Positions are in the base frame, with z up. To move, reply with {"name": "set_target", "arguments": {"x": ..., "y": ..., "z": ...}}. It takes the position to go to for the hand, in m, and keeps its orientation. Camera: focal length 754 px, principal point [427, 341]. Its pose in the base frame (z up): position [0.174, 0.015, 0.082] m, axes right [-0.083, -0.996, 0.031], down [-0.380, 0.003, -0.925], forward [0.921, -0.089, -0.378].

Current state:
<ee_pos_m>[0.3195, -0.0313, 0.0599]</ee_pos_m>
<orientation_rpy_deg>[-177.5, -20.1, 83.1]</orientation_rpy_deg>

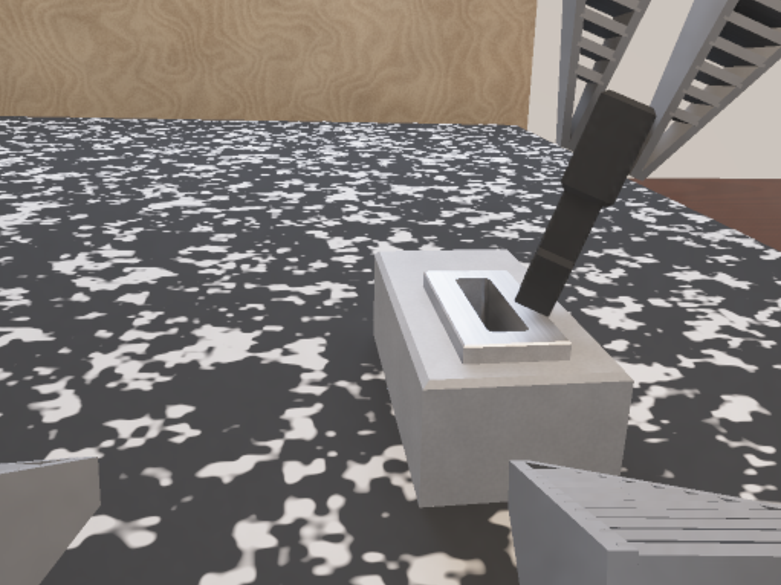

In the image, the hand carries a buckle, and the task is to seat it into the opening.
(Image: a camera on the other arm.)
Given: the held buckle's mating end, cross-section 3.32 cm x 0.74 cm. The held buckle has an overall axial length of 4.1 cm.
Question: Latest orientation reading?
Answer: [-177.5, -20.1, 83.1]
